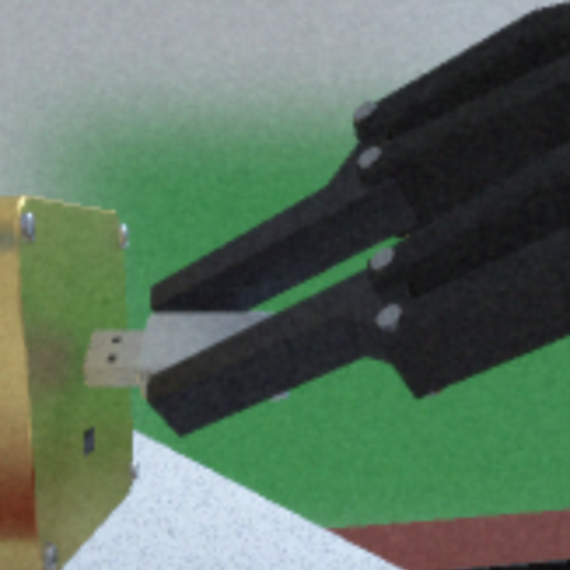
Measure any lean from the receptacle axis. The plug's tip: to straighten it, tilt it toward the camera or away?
Toward, by 6.5°.
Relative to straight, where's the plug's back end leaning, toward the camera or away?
It's leaning toward the camera.
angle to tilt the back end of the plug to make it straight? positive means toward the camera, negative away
-6.5°
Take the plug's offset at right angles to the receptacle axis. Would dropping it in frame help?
Yes
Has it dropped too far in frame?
No
